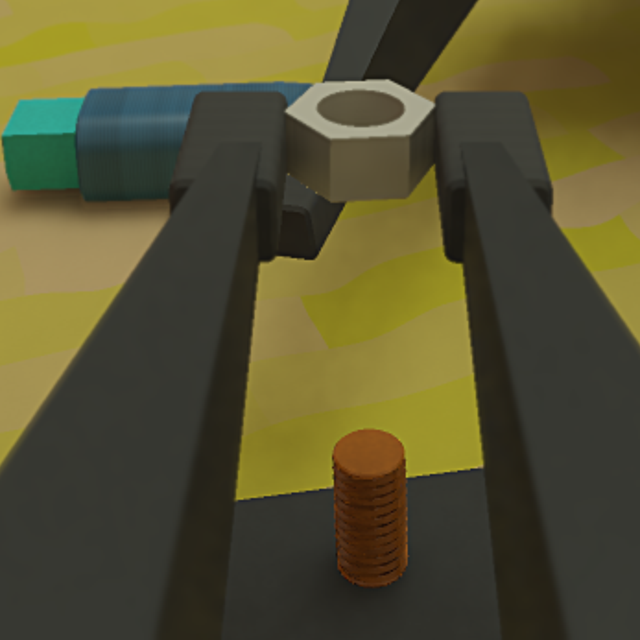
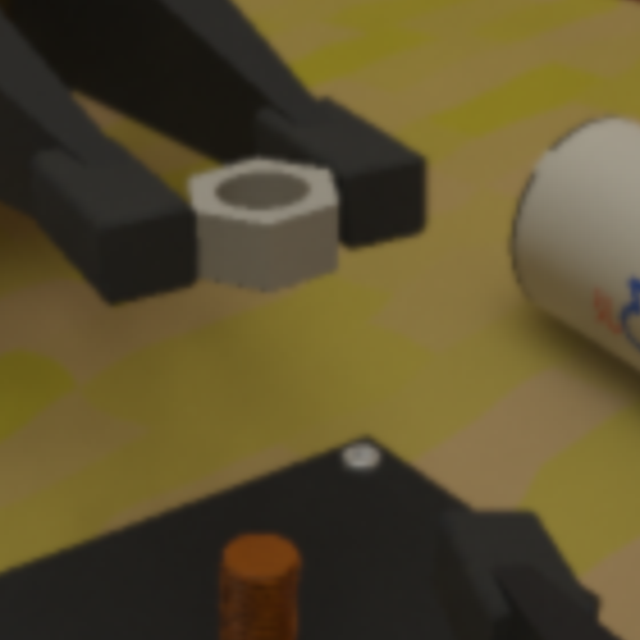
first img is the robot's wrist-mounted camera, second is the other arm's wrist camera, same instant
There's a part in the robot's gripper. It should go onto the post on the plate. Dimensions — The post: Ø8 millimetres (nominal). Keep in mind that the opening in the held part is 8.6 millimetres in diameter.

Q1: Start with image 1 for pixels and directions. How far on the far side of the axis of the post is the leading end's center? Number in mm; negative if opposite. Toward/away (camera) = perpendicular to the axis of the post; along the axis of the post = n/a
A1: 0.2
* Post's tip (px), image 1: x=368, y=450
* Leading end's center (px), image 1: x=360, y=170
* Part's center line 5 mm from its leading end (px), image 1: x=360, y=124
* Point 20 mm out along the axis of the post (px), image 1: x=363, y=288
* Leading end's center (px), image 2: x=264, y=258
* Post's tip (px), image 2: x=260, y=554
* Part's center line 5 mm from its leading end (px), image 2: x=263, y=208
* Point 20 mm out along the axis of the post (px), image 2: x=263, y=383
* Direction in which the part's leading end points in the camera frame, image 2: [0.09, 0.86, 0.50]
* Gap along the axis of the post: 33.2 mm
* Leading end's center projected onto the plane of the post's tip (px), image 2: x=261, y=555
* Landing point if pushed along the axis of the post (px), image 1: x=368, y=449

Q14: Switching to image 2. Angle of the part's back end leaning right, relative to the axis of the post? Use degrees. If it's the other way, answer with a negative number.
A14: -2.0

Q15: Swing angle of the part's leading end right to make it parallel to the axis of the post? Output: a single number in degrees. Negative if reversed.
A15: -2.0
